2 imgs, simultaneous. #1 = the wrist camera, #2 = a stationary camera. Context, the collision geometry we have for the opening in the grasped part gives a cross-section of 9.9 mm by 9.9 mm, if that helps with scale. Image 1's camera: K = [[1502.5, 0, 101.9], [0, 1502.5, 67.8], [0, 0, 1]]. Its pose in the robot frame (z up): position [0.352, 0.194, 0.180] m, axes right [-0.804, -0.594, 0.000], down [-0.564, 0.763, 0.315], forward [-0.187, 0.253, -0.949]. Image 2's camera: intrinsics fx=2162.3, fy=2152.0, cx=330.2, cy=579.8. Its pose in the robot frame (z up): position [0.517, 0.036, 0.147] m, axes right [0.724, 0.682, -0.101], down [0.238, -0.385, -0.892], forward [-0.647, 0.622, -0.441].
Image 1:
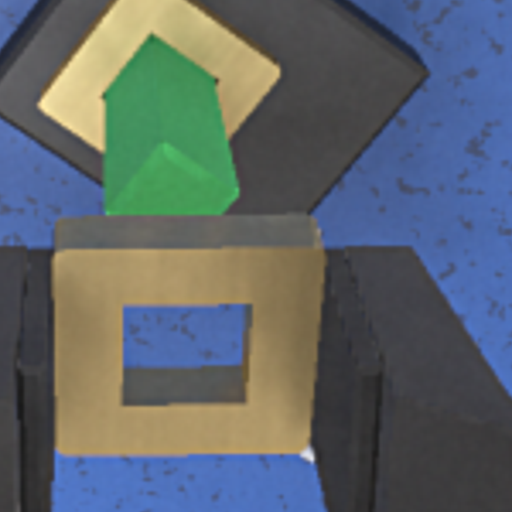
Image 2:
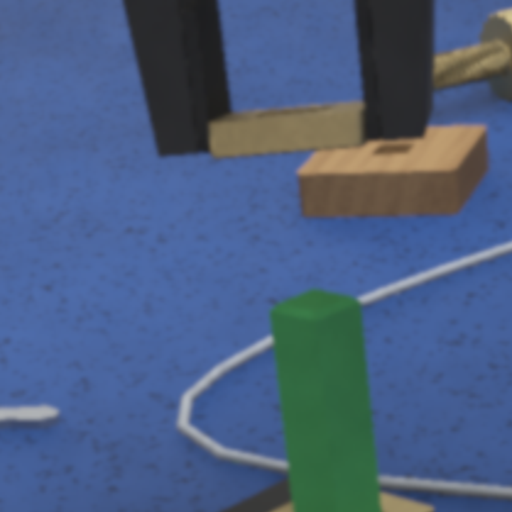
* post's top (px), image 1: (172, 206)
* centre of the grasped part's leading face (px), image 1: (182, 318)
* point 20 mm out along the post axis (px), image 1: (183, 306)
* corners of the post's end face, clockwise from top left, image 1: (165, 156), (226, 199), (179, 255), (118, 214)
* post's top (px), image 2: (314, 299)
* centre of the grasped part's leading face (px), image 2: (298, 146)
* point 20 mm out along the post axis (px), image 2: (298, 158)
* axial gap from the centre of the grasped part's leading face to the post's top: 21.6 mm
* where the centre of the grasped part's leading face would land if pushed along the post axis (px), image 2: (315, 299)
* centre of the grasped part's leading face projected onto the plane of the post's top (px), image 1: (170, 208)

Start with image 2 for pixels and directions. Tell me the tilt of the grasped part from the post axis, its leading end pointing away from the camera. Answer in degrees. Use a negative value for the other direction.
-10

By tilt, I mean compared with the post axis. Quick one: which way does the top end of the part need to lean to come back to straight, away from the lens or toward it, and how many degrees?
Toward the lens, 10°
